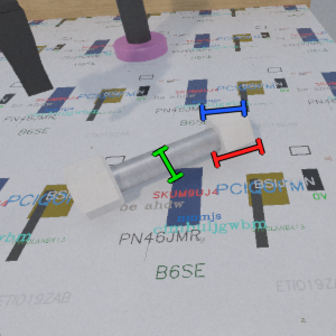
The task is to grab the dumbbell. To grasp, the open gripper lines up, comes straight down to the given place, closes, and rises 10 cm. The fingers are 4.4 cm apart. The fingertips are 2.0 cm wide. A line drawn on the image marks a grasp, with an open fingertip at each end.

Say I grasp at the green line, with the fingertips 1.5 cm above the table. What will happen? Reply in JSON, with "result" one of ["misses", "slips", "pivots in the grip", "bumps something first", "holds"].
{"result": "holds"}
